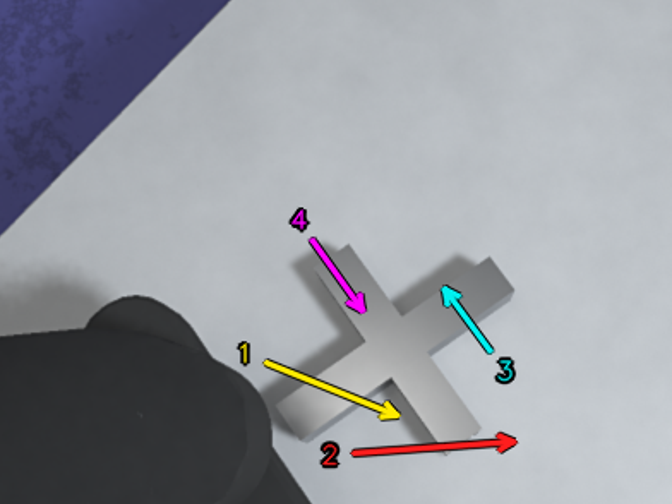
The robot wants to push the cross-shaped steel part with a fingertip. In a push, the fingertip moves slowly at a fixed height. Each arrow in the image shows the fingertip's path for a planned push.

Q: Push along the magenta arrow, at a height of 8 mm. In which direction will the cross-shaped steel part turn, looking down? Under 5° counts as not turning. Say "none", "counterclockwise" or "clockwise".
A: none
